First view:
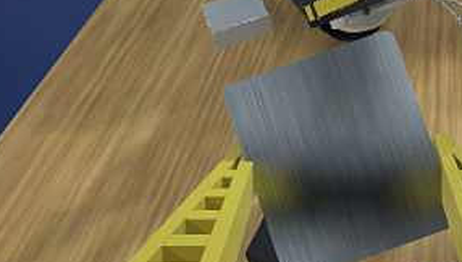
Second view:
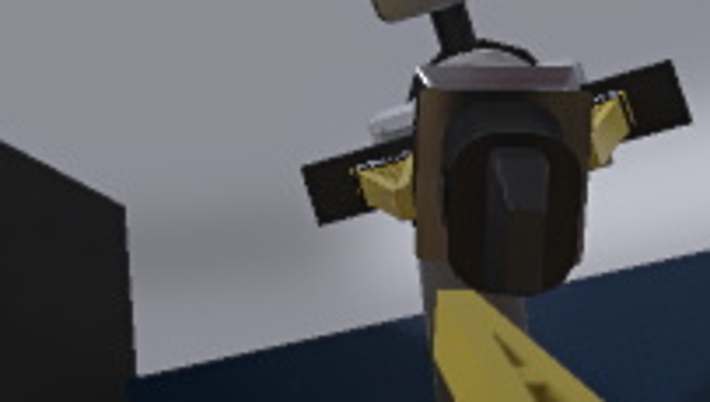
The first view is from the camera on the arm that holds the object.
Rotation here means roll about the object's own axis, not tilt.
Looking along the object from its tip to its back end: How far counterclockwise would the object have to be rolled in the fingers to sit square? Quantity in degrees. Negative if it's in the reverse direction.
19
